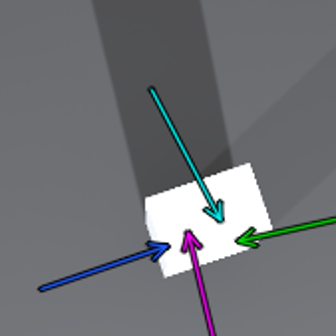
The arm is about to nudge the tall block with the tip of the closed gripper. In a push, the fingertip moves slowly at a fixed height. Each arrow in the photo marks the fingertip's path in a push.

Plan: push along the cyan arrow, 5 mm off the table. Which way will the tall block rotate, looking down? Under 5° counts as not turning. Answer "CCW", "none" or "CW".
CW
